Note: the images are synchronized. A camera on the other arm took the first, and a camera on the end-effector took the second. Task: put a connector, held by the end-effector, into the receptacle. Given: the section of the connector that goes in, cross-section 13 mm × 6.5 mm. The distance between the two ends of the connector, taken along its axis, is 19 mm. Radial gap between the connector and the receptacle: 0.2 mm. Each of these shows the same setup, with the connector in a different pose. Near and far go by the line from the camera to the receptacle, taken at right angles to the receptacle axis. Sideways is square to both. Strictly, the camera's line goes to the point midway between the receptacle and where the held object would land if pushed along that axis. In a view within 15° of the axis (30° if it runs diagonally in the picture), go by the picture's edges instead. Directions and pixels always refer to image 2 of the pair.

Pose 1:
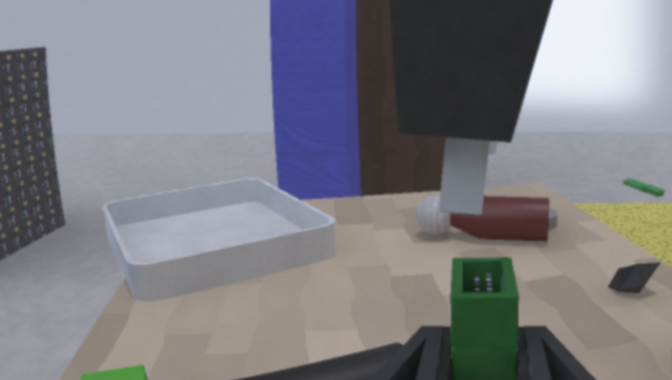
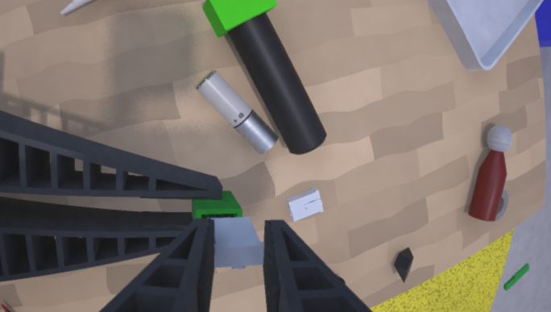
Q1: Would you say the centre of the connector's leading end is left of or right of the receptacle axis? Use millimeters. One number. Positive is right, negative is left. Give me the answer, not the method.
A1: 2.9
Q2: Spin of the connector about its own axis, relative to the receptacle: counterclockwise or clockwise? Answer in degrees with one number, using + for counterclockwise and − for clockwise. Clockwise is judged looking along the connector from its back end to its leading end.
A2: 0.6
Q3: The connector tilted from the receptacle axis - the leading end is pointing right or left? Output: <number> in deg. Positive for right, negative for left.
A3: 3.6
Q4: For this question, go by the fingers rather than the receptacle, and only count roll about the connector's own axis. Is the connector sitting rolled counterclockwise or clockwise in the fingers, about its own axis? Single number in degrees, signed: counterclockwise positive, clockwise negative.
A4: -1.4
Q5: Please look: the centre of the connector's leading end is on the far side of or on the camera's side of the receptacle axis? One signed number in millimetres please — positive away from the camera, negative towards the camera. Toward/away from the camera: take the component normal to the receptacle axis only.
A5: -2.8

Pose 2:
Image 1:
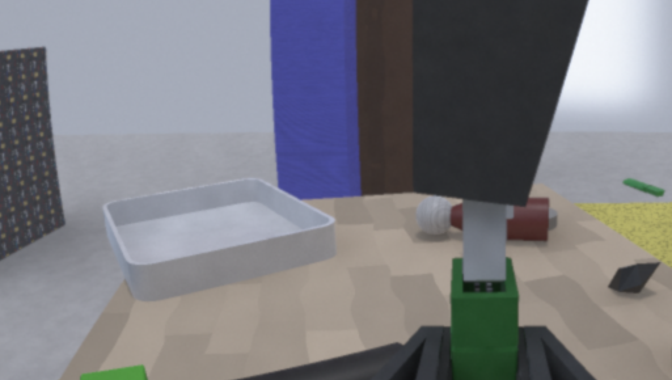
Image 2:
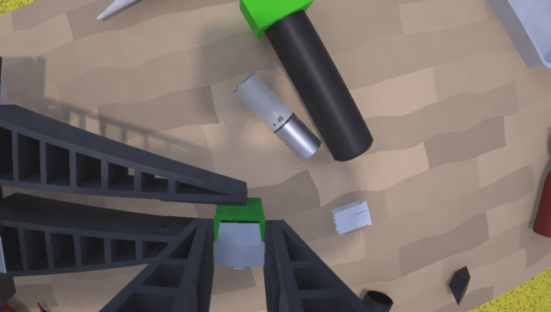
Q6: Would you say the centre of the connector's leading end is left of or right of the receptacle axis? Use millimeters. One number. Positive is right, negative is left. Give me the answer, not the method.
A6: 0.0
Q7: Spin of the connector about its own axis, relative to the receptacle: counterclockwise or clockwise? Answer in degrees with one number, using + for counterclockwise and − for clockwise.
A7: 0.0
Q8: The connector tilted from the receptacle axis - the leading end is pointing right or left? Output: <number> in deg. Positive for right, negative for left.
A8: 0.0
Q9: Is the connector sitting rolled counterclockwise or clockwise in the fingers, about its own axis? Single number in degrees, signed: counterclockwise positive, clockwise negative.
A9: 0.0
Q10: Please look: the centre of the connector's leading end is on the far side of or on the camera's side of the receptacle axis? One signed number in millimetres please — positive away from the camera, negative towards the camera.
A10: 0.0
